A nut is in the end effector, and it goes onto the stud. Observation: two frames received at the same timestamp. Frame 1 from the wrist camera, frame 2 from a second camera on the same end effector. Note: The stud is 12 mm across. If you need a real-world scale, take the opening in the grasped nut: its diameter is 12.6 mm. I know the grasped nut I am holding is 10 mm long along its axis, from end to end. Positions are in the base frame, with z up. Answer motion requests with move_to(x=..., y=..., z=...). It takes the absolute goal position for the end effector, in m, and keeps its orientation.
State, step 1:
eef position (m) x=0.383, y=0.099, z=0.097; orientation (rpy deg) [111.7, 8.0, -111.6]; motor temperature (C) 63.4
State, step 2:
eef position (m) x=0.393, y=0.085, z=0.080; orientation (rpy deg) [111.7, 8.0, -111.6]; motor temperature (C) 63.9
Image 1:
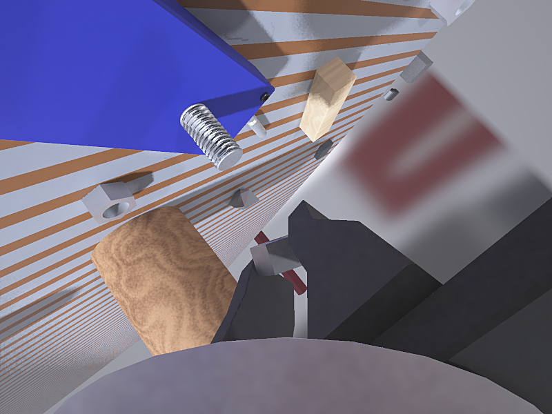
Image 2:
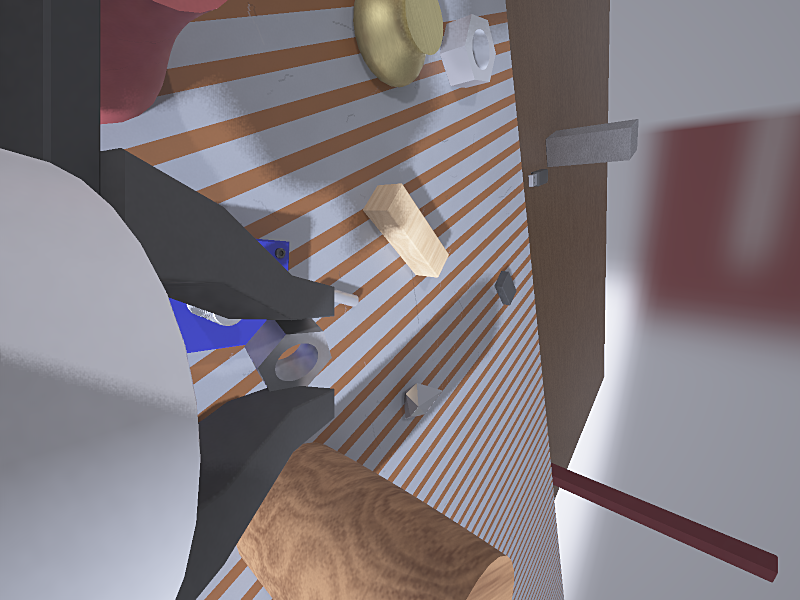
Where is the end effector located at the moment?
x=0.393, y=0.085, z=0.080
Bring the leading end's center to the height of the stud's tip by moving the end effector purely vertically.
move_to(x=0.393, y=0.085, z=0.047)
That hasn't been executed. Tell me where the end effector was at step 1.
x=0.383, y=0.099, z=0.097
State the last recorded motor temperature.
63.9 C
